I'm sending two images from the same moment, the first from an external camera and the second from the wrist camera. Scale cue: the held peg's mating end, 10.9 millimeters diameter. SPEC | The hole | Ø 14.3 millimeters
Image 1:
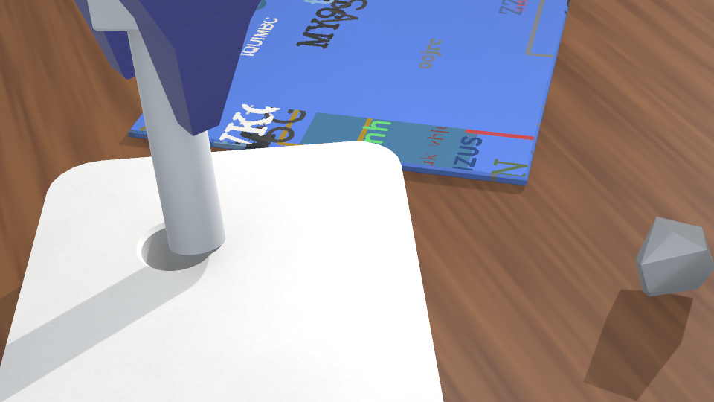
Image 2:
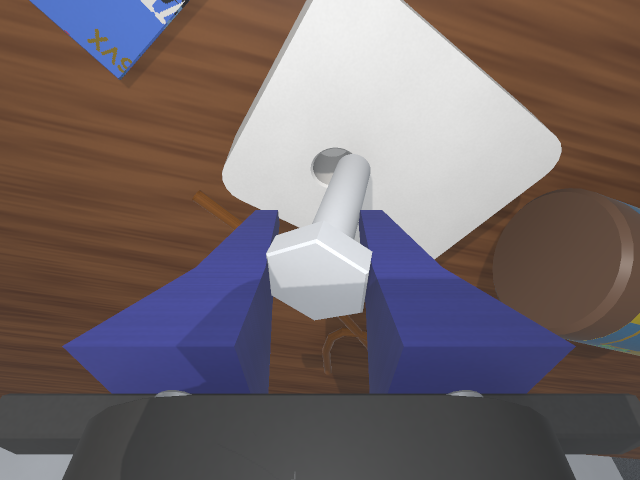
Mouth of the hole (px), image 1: [176, 244]
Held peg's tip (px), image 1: [198, 247]
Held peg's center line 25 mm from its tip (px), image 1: [176, 125]
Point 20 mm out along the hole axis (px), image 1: [160, 161]
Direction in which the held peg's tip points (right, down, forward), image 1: [0.10, 0.91, 0.40]
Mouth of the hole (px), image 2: [334, 169]
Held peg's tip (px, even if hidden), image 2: [354, 168]
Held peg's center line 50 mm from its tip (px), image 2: [317, 276]
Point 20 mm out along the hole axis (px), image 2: [337, 207]
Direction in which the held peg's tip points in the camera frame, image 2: [0.23, -0.59, 0.77]
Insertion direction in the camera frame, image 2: [0.00, -0.69, 0.73]
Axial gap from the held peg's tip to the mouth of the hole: 2.1 mm
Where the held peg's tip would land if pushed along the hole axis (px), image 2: [353, 164]
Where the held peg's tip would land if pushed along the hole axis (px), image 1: [200, 255]

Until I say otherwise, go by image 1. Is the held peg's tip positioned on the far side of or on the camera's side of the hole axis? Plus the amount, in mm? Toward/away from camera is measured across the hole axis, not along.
Camera's side, 4.9 mm

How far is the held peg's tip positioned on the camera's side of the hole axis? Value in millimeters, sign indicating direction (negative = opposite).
4.9

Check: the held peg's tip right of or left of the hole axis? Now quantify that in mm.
Right, 4.0 mm

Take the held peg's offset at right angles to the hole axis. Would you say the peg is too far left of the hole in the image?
No

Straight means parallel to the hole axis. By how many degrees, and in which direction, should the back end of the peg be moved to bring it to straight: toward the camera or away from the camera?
14°, toward the camera

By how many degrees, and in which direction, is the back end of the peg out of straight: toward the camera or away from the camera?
14°, away from the camera

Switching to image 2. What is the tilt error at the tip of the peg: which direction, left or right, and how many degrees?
Right, 12°

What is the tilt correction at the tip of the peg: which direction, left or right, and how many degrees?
Left, 12°
